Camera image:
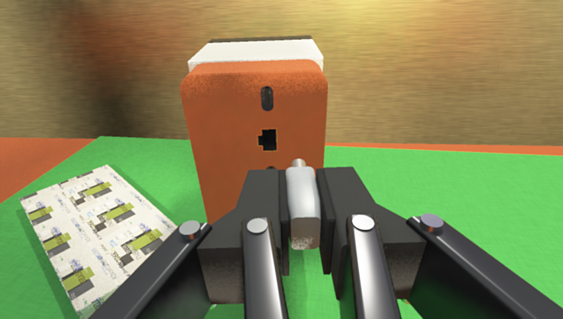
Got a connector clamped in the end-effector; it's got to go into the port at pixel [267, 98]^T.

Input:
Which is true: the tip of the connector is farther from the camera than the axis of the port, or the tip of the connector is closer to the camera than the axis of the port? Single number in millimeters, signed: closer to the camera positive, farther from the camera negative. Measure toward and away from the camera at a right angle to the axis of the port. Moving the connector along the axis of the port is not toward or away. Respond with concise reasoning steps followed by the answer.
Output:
Leading end at [298, 172], port at [267, 98]
Gap along the axis ≈ 46.4 mm
Pushed straight in, it lands at [292, 120]
Its miss has a component of 22.8 px farther from the camera
Scale that way ≈ 1.99 px/mm
Offset = 22.8 / 1.99 = 11.5 mm
Answer: -11.5
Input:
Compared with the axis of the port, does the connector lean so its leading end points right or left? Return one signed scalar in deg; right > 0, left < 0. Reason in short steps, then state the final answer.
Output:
Leading end at [298, 172]
30 mm back along its center line: [305, 232]
If it were straight, that would be at [305, 232]
The difference has a component of 0.1 px left
At about 3.7 px/mm, that's 0.1 / 3.7 = 0.0 mm
Its tail end leans asin(0.0 / 30) = 0° that way
Answer: 0
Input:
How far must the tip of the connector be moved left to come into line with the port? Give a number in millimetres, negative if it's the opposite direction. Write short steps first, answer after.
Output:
Leading end at [298, 172], port at [267, 98]
Gap along the axis ≈ 46.4 mm
Pushed straight in, it lands at [292, 120]
Its miss has a component of 24.1 px right
Scale that way ≈ 2.09 px/mm
Offset = 24.1 / 2.09 = 11.5 mm
Answer: 11.5
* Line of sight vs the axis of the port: 19°
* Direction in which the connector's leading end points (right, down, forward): [-0.01, -0.53, 0.85]
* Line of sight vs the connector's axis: 33°
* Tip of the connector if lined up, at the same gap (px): [263, 145]
